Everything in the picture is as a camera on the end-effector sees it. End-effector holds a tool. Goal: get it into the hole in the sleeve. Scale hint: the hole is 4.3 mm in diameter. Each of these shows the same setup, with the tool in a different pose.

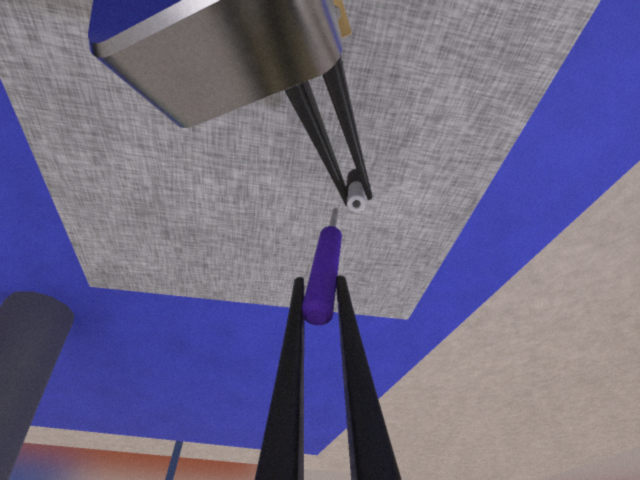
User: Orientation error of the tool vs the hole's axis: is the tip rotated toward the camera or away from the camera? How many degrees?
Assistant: Away, 1 deg

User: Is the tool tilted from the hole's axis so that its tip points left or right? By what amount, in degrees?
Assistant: 0 deg

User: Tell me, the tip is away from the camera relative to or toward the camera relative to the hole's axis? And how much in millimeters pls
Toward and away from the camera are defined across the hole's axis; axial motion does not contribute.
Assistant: Away, 2.9 mm

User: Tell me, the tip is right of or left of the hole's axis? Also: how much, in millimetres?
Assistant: Left, 10.4 mm

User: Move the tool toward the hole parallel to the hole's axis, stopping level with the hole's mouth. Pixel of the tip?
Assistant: (335, 207)

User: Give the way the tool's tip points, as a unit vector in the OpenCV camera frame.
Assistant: [0.10, -0.46, 0.88]

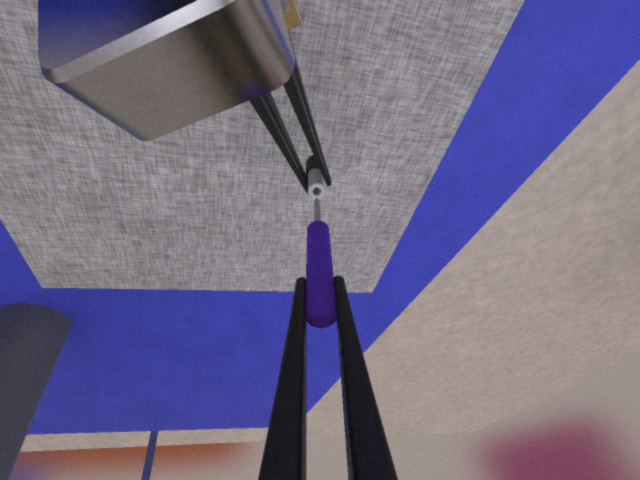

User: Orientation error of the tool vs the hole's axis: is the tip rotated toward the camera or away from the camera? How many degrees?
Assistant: 0 deg

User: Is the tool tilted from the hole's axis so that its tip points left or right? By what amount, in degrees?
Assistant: 0 deg

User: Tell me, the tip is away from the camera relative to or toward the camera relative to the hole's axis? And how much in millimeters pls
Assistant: 0.0 mm

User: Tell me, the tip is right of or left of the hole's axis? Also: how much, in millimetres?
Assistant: 0.0 mm

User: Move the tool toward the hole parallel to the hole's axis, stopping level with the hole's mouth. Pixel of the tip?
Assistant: (316, 191)

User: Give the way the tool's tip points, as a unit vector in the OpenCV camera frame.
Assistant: [-0.03, -0.54, 0.84]

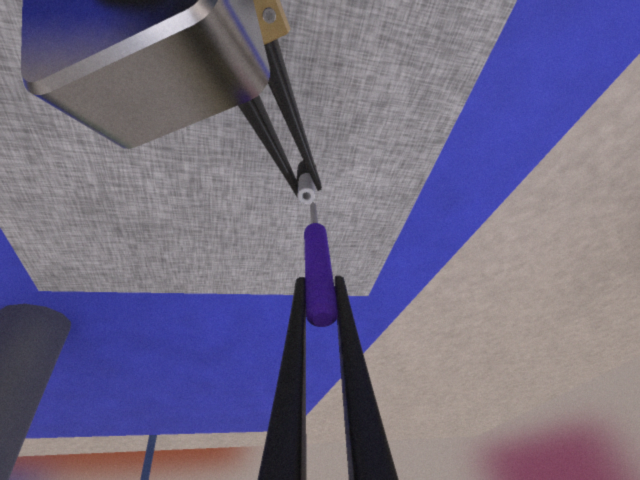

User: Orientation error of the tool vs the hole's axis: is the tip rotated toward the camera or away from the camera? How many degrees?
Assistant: Away, 1 deg

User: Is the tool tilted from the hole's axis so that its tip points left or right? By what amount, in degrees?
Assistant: Left, 2 deg

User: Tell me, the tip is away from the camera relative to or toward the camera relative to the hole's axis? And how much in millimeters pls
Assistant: Toward, 0.9 mm

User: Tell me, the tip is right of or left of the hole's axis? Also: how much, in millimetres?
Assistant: Right, 3.5 mm

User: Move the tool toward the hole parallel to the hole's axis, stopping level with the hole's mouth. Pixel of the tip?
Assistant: (312, 194)

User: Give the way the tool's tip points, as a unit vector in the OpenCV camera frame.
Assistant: [-0.06, -0.51, 0.86]
